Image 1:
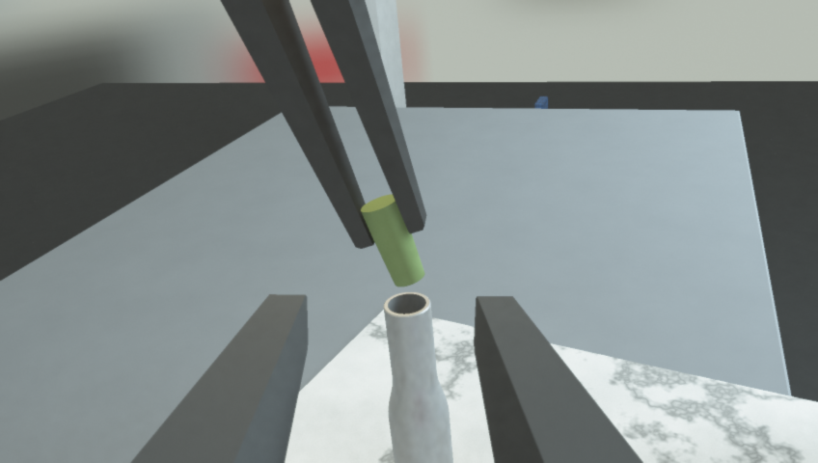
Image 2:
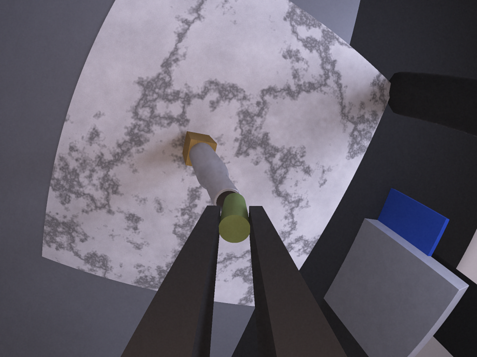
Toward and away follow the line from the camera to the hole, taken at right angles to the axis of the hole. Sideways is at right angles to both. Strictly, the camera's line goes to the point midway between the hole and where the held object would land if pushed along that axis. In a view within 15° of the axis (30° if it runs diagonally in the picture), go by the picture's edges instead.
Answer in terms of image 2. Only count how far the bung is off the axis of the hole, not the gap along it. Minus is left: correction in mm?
-3.0 mm
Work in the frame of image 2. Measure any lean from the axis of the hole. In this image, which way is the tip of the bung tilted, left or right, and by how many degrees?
Right, 12 degrees
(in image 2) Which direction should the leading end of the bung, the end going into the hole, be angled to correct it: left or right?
left
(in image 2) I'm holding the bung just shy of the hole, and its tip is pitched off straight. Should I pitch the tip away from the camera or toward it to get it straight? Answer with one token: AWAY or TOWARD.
TOWARD
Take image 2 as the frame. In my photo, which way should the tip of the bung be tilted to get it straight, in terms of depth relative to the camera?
Toward the camera
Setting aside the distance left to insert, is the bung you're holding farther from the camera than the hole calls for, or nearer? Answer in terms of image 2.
Nearer
